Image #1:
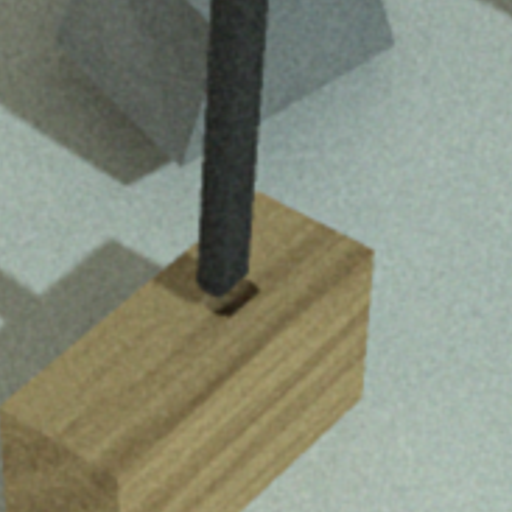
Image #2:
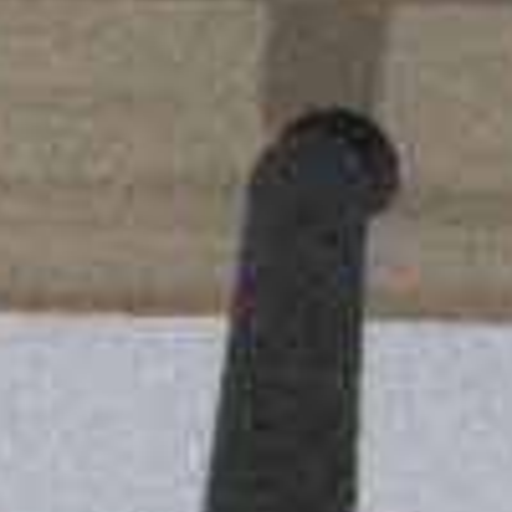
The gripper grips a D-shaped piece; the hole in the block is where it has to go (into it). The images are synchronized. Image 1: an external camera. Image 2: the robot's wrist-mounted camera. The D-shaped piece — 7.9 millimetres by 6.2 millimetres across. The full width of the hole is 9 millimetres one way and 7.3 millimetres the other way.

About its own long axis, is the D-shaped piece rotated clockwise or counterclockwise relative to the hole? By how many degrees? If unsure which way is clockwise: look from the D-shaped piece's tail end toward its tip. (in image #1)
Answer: counterclockwise, 1 degree

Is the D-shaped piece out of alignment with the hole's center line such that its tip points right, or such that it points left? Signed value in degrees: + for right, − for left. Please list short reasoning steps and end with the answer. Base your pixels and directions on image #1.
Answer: Tip at [222, 280]
30 mm back along its center line: [232, 126]
If it were straight, that would be at [226, 119]
The difference has a component of 6.1 px right
At about 7.29 px/mm, that's 6.1 / 7.29 = 0.8 mm
Its tail end leans asin(0.8 / 30) = 2° that way, so its tip points left
Answer: -2

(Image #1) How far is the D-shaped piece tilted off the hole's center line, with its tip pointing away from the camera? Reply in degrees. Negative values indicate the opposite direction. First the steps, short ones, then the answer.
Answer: Tip at [222, 280]
30 mm back along its center line: [232, 126]
If it were straight, that would be at [226, 119]
The difference has a component of 7.0 px towards the camera
At about 4.6 px/mm, that's 7.0 / 4.6 = 1.5 mm
Its tail end leans asin(1.5 / 30) = 3° that way, so its tip points away from the camera
Answer: 3

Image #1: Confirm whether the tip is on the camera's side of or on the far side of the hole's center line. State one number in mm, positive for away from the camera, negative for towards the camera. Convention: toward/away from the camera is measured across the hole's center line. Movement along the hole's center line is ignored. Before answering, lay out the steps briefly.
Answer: Image #1: tip at [222, 280], hole at [230, 296]
Image #2: tip at [309, 186], hole at [333, 173]
Let g be the gap along the axis, d the offset away from image #1's camera, and s the offset to the right in image #1
s ≈ -1.2 mm
In image #1 it looks 2.3 mm out along the axis: 0.73 g + 0.68 d = 2.3
In image #2 it looks 0.9 mm out along the axis: 0.3 g - 0.55 d + 0.78 s = 0.9
Solving: g = 4.2 mm, d = -1.1 mm
Answer: -1.1
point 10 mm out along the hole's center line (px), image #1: [232, 245]
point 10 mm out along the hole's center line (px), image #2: [333, 220]
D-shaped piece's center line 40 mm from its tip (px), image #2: [284, 454]
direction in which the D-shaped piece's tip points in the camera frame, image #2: [0.05, -0.46, 0.89]
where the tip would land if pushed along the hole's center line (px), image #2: [309, 167]
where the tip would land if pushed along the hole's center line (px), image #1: [222, 301]

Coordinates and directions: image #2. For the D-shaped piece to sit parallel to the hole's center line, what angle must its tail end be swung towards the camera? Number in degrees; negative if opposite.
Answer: 3

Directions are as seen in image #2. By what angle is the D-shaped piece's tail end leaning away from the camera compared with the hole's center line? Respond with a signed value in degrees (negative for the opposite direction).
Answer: 3
